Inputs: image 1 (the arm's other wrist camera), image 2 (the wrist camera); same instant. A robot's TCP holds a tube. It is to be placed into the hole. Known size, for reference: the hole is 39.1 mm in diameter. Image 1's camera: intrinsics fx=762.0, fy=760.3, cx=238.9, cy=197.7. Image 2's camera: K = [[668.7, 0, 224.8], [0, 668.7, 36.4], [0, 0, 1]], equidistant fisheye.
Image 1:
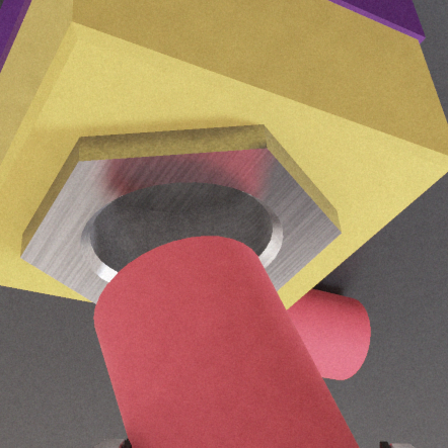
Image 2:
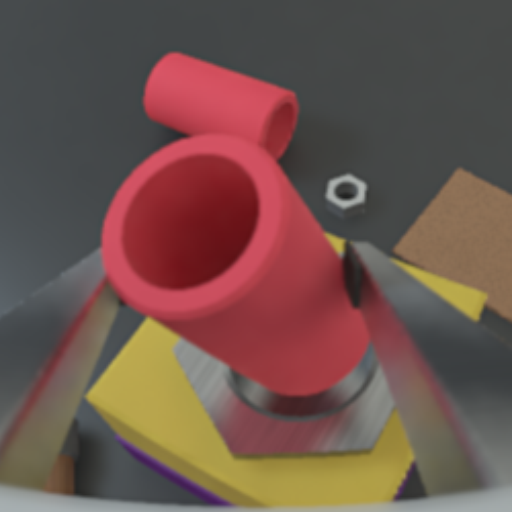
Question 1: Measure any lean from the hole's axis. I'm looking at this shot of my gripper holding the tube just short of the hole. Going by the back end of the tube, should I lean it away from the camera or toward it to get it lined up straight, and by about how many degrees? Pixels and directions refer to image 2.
Away from the camera, 7°
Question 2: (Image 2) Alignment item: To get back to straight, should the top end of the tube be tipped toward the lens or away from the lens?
The top end should be tipped 7° away from the lens.
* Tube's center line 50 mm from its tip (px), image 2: [221, 252]
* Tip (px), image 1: [181, 300]
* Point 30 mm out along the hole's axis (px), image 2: [295, 294]
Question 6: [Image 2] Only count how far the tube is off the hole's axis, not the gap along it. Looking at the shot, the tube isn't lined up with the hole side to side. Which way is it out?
Right
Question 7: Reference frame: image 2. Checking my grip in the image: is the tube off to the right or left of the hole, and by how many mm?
Right, 1 mm
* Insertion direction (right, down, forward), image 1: [-0.09, -0.79, 0.60]
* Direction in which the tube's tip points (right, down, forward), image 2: [0.39, 0.63, 0.67]
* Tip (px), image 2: [301, 326]
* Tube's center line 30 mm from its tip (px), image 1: [233, 426]
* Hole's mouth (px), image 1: [182, 245]
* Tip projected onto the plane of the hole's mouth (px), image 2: [303, 348]
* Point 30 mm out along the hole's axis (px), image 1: [190, 376]
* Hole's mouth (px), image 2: [299, 347]
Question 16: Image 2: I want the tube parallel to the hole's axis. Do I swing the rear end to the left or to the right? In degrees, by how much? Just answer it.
Right, 16 degrees
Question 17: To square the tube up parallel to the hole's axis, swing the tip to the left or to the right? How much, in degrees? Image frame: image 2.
Left, 16 degrees
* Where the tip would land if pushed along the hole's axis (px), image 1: [178, 244]
